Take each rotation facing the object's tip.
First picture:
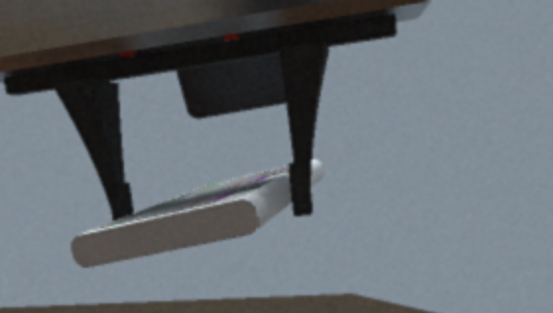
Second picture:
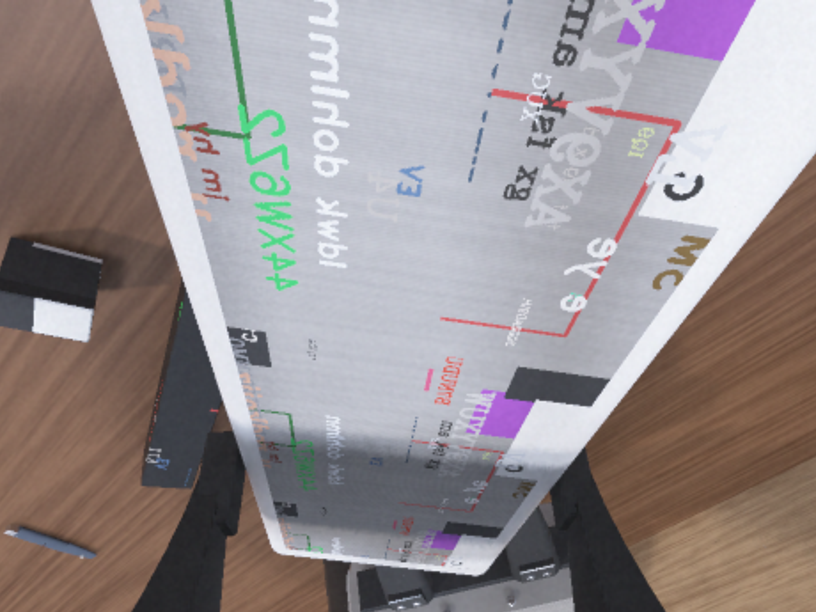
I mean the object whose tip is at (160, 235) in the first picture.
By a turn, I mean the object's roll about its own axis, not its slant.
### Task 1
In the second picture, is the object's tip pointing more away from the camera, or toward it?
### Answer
away
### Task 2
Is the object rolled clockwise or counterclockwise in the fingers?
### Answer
counterclockwise
